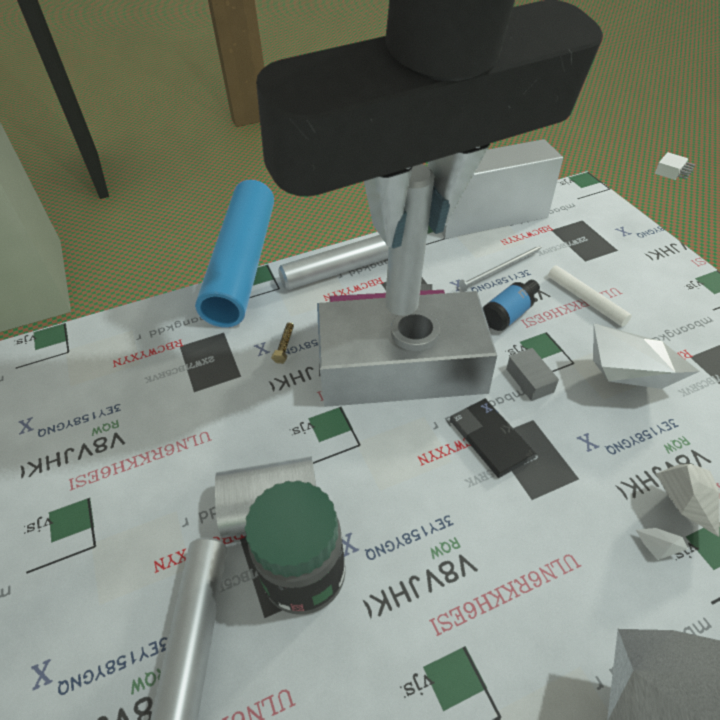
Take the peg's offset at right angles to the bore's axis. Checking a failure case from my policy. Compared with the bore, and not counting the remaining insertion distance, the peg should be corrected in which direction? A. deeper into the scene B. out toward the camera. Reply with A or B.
B
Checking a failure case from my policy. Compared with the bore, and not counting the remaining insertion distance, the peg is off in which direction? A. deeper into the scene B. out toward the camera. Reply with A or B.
A
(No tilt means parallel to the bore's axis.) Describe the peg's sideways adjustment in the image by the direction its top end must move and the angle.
Left, 2°
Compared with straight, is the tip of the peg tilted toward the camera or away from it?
The tip is tilted 4° away from the camera.
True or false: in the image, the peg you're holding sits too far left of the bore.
True
